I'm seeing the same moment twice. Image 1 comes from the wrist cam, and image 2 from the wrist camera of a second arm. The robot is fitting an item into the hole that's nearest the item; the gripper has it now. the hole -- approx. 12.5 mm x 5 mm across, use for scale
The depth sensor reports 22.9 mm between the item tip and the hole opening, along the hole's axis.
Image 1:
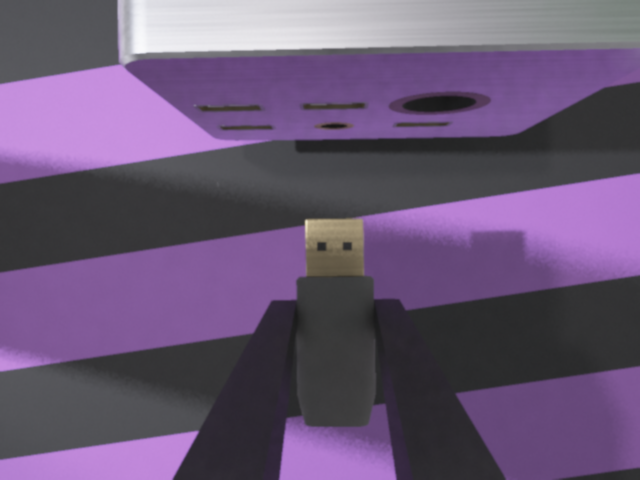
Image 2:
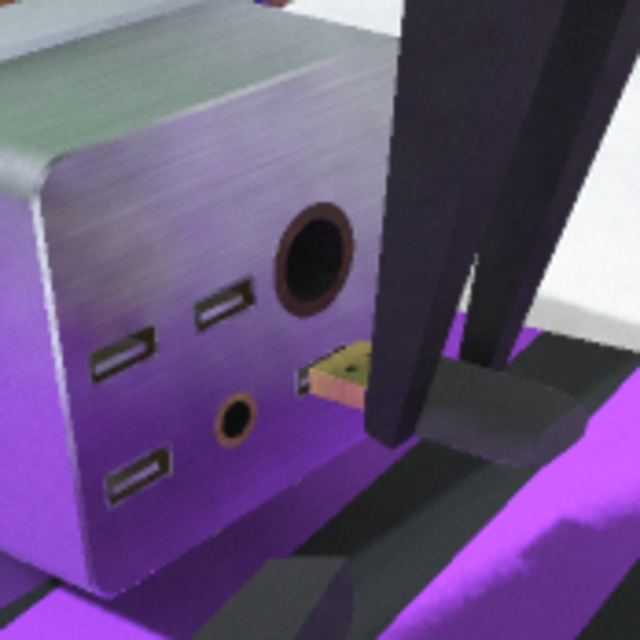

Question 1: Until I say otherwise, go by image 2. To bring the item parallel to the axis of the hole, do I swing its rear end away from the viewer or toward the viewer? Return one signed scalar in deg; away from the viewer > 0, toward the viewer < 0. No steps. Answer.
1

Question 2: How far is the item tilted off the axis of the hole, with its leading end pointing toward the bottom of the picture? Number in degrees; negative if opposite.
2

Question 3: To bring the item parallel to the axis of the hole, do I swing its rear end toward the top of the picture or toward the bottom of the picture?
down

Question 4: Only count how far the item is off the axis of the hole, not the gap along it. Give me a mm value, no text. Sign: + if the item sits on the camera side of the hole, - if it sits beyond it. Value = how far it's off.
-2.1

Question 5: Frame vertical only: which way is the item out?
Toward the bottom

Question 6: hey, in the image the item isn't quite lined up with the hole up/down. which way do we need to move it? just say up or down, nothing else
up
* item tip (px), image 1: (334, 219)
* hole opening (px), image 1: (333, 106)
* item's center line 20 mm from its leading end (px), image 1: (335, 314)
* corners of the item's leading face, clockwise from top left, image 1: (305, 219), (363, 218), (362, 219), (306, 220)
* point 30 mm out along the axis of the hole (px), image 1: (336, 253)
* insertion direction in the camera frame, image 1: [-0.01, -1.00, -0.01]
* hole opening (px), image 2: (225, 304)
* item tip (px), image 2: (335, 366)
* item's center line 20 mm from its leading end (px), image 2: (438, 397)
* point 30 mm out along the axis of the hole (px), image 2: (371, 354)
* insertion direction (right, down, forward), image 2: [-0.86, -0.27, 0.43]
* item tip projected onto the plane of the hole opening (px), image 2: (226, 328)
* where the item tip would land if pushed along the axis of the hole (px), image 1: (332, 110)

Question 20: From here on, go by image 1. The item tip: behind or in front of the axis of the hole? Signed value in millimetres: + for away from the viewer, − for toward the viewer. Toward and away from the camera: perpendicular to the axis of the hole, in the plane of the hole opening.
4.1
